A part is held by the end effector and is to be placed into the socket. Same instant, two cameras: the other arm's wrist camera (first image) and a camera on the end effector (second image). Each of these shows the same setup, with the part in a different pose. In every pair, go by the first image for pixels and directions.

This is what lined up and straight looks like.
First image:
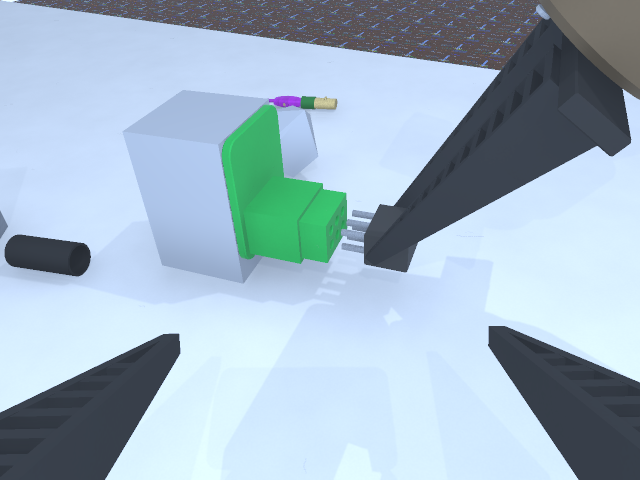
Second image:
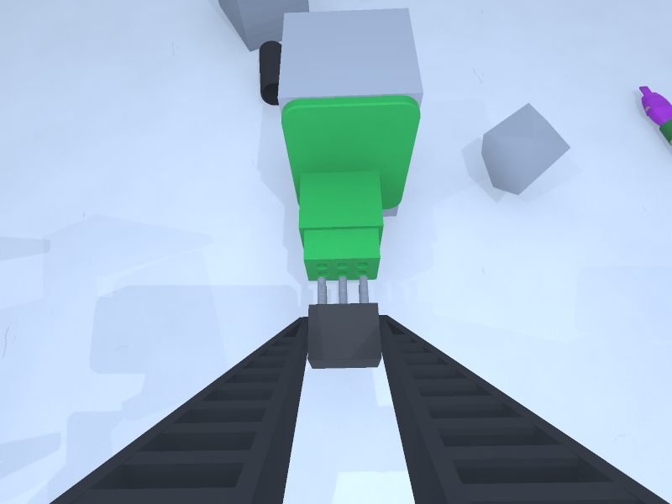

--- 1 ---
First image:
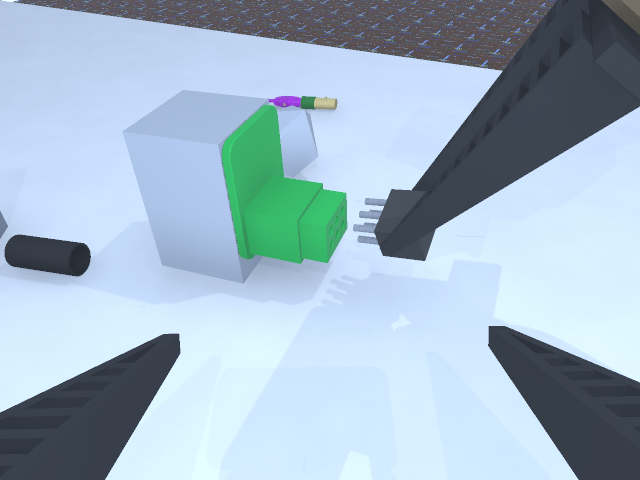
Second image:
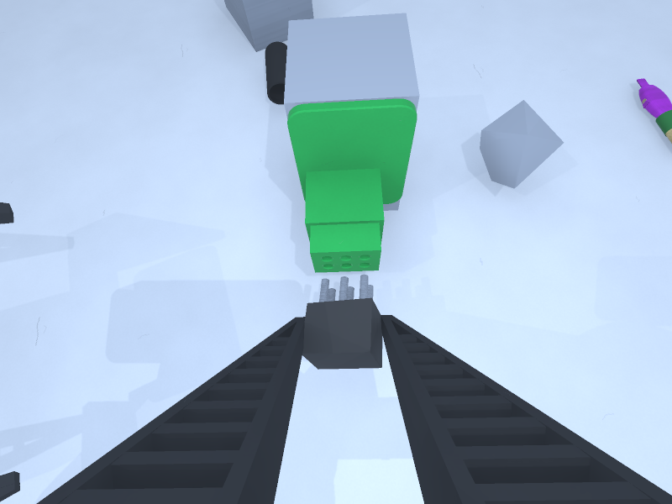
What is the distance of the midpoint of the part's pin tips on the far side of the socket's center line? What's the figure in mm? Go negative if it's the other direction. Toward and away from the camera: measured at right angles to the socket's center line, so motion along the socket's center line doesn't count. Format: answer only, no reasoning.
-3.6
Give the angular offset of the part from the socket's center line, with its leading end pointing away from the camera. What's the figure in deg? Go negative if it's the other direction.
9.6
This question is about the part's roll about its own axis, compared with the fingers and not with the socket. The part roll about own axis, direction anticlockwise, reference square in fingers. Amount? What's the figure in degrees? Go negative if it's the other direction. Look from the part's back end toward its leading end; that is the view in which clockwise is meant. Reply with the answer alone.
17.0
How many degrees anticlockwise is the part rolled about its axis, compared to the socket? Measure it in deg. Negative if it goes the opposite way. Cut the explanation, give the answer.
16.0
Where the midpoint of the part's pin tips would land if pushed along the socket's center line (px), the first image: (337, 215)
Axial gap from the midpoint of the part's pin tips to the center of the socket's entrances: 12.3 mm
